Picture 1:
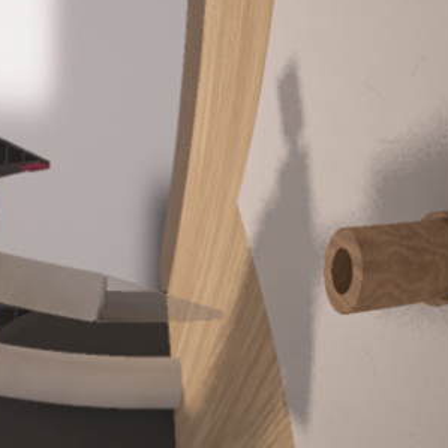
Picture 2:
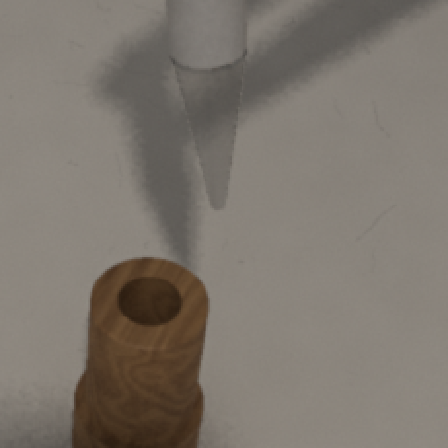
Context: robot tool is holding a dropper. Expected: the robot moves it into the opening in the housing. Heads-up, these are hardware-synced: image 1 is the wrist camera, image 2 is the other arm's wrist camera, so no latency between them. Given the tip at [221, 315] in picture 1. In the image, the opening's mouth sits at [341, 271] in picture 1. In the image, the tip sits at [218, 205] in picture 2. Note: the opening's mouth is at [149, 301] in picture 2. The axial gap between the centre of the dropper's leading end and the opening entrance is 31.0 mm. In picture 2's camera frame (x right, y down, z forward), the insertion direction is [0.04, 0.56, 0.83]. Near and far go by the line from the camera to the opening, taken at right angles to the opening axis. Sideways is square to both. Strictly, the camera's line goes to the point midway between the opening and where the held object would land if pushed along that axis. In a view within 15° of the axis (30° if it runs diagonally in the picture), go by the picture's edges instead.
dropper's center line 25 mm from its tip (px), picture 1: [123, 301]
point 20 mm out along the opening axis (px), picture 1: [270, 276]
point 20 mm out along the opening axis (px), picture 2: [157, 228]
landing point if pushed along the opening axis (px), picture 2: [200, 321]
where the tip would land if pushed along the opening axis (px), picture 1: [333, 306]
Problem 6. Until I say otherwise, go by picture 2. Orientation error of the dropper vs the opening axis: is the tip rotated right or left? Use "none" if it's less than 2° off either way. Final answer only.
right
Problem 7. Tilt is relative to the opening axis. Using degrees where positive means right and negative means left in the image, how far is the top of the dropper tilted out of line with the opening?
-9.4°
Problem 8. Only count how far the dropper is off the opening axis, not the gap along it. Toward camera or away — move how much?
3.4 mm away from the camera.
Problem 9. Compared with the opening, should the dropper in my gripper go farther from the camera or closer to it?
It should go farther from the camera.
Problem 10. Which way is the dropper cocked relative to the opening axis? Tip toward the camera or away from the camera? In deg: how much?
6.4° toward
